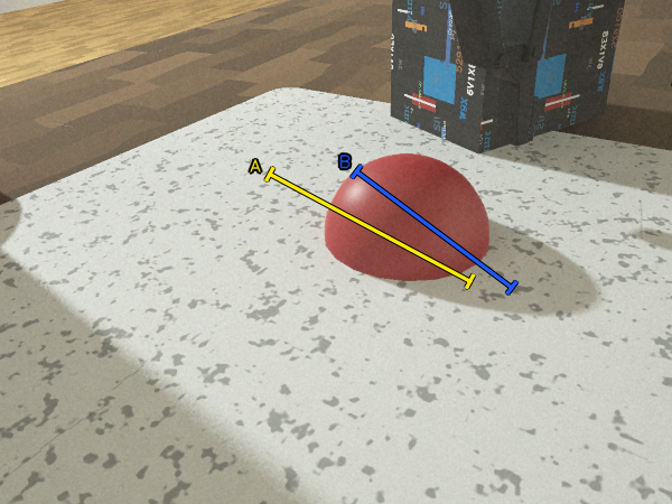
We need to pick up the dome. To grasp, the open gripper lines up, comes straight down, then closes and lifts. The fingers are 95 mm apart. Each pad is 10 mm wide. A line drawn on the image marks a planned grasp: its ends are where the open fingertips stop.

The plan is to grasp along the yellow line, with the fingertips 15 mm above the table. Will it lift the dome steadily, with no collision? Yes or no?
No
